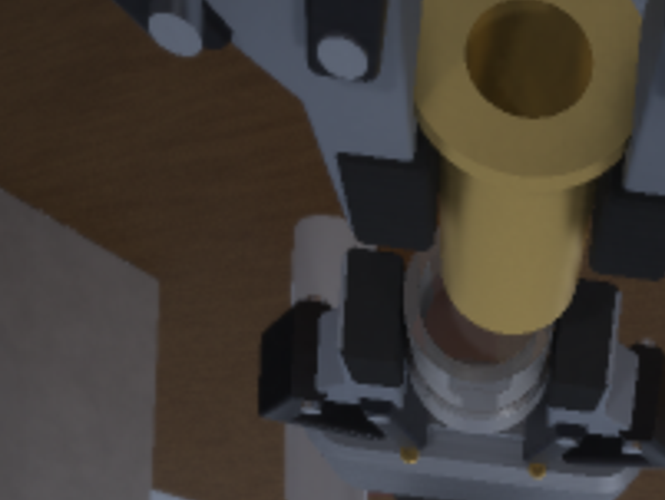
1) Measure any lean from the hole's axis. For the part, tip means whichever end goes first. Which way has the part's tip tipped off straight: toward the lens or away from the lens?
Toward the lens, by 14°.
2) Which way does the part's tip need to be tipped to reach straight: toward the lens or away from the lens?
Away from the lens, by 14°.
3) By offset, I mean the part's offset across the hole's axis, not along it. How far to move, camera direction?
5.3 mm away from the camera.
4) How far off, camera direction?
5.3 mm too close to the camera.
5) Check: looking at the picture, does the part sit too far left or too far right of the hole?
Too far right
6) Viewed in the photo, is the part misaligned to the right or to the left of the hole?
Right
